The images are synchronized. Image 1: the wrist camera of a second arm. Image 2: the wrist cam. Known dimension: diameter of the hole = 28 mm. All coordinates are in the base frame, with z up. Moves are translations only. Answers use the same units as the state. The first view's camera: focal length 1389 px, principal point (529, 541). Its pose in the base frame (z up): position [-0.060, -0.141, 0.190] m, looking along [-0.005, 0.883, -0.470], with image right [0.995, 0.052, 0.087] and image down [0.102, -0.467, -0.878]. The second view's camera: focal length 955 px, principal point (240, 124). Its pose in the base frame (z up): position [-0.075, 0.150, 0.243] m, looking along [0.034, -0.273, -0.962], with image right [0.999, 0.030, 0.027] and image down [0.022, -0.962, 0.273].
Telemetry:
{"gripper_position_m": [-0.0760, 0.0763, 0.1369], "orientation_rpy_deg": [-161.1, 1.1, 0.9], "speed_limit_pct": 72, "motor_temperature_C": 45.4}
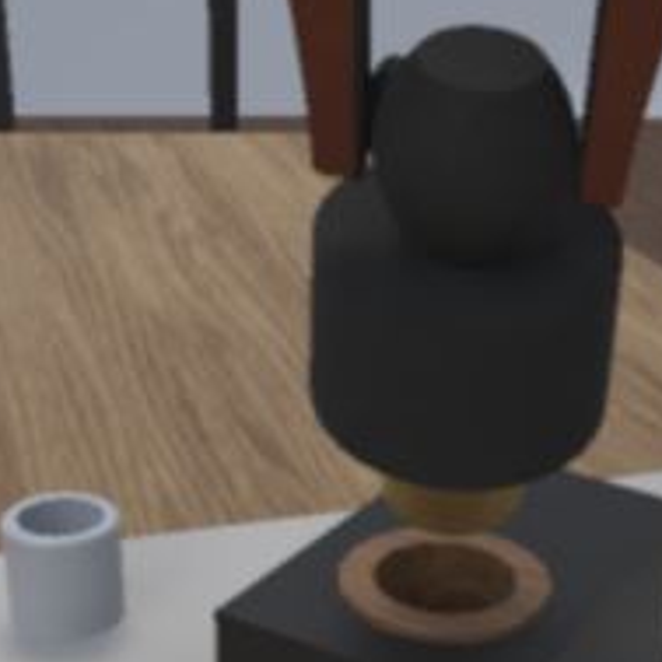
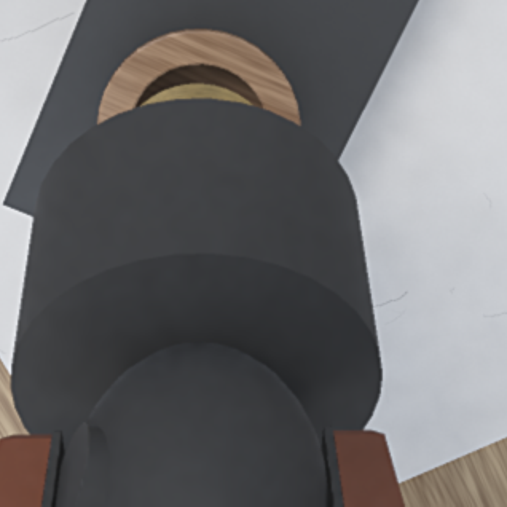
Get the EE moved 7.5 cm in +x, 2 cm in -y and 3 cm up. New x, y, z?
[-0.0010, 0.0563, 0.1669]
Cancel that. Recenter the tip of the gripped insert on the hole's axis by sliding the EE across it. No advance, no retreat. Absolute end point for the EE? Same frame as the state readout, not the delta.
[-0.0759, 0.0732, 0.1369]
